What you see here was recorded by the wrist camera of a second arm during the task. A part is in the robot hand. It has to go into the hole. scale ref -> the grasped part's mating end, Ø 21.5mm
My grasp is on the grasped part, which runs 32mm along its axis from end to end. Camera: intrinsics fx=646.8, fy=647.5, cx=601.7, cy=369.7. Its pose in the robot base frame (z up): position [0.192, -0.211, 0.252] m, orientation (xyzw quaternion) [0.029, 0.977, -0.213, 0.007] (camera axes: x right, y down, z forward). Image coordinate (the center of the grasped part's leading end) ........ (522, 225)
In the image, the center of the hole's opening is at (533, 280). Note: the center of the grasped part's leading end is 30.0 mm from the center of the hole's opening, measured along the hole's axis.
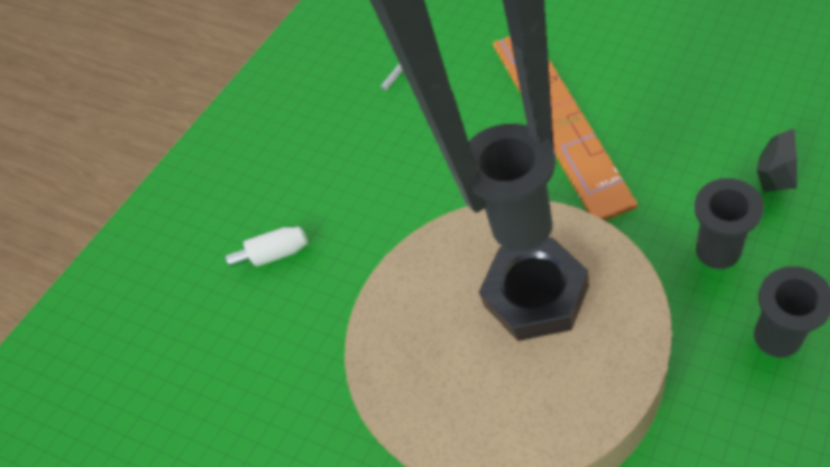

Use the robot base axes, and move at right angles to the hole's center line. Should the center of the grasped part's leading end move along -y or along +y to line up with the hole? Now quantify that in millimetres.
+y, 3 mm
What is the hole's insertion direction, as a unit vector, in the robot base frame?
[0.00, 0.00, -1.00]
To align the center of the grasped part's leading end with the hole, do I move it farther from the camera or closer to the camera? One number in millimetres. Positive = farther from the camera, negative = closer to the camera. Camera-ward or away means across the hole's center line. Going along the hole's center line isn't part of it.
-3
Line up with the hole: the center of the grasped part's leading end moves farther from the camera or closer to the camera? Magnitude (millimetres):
closer, 3 mm
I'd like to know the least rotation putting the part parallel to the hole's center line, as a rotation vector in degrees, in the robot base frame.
[0, 0, 0]
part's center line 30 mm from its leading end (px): (508, 164)
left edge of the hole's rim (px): (503, 286)
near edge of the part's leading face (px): (527, 250)
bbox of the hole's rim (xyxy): [503, 255, 563, 306]
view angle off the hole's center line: 33°
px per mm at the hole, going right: 2.6
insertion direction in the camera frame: [0.03, 0.41, 0.91]
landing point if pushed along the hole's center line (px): (532, 273)
